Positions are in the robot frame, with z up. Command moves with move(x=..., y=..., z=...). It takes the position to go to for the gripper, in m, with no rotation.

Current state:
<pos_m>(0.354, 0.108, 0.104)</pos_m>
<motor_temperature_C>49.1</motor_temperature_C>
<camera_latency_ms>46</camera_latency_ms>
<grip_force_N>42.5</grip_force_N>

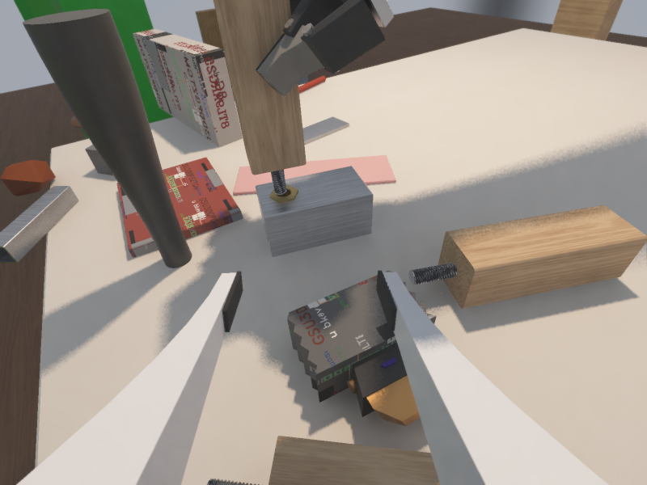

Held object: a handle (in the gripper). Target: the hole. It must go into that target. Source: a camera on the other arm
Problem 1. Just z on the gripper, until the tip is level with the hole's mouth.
move(x=0.354, y=0.108, z=0.103)

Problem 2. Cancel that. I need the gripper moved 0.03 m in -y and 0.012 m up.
move(x=0.354, y=0.078, z=0.116)
